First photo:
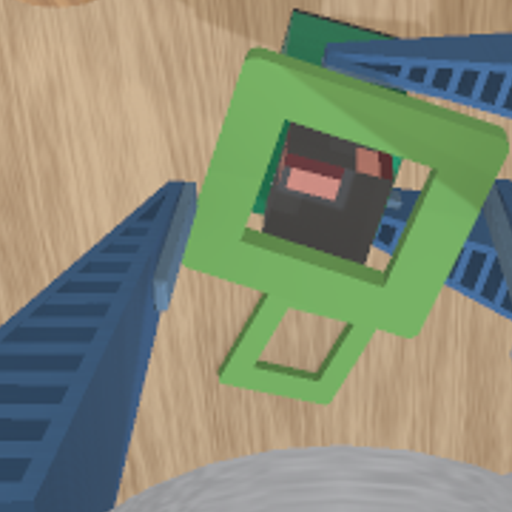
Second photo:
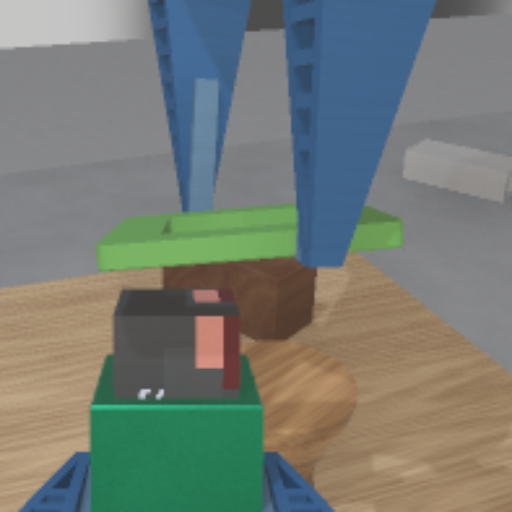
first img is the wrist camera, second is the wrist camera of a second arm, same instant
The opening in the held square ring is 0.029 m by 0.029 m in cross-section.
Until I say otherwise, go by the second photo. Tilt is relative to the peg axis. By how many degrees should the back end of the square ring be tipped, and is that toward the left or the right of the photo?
5°, toward the right.

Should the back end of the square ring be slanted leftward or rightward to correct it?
It should be slanted rightward.

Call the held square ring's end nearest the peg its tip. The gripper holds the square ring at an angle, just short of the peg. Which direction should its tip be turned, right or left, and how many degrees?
Left, 5 degrees

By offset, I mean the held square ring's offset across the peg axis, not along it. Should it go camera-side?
Yes.

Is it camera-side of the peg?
No.

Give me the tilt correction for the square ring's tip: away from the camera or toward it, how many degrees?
Away from the camera, 2°

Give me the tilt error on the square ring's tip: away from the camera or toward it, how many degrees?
Toward the camera, 2°

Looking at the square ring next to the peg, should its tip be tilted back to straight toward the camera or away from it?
Its tip should be tilted back away from the camera.

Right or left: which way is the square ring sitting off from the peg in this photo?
right
